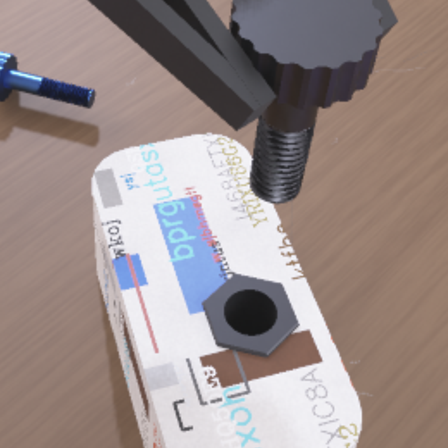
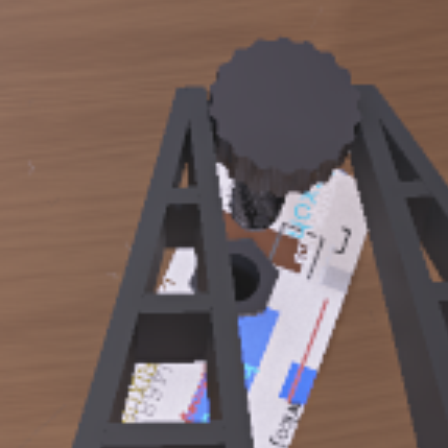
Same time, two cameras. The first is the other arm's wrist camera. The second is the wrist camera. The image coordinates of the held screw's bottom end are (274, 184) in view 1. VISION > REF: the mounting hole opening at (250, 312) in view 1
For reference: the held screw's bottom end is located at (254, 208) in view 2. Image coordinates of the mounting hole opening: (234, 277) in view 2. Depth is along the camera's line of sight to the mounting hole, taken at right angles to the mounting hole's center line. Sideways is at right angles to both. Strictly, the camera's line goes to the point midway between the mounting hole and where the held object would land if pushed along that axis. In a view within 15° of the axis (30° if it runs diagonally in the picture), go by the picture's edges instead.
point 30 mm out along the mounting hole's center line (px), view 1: (261, 224)
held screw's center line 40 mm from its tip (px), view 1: (305, 24)
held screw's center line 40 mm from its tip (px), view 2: (284, 108)
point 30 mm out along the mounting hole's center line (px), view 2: (253, 233)
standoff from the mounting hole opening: 41.9 mm
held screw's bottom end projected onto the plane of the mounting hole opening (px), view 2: (228, 273)
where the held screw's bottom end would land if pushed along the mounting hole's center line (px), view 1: (258, 311)
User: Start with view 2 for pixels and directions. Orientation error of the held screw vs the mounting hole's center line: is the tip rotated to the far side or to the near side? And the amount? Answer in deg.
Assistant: near side, 2°
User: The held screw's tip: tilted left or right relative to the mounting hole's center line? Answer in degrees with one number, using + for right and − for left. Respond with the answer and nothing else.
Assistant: +2
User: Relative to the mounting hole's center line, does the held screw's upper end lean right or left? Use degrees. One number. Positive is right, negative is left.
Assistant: -2
